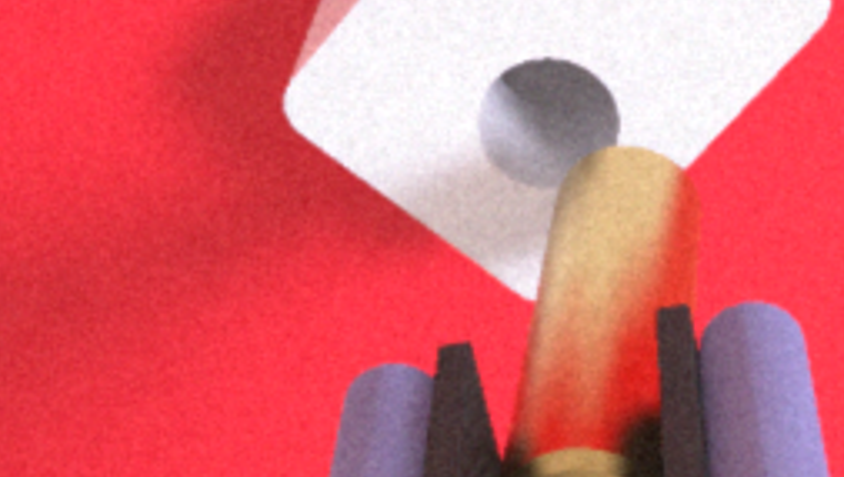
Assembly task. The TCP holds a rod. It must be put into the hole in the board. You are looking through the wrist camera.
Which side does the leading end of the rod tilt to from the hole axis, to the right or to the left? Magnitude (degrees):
right, 3.0°
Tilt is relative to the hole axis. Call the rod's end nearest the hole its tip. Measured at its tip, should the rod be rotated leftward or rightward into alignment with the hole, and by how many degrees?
Leftward, 3.0°
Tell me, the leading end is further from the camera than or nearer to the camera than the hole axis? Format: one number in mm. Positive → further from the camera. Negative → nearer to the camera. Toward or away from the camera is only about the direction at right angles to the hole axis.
+2.6
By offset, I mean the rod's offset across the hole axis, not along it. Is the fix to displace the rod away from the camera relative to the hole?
No
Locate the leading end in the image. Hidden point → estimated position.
x=628, y=207
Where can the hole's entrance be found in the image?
x=548, y=124
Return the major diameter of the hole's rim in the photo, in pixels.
143 px
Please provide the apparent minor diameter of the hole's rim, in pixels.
131 px
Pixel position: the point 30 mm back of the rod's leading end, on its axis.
x=601, y=407
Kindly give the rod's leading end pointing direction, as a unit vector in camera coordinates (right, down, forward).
[0.08, -0.48, 0.88]
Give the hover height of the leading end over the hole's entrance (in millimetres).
9.1 mm
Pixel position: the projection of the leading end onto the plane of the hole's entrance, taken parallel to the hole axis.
x=629, y=158
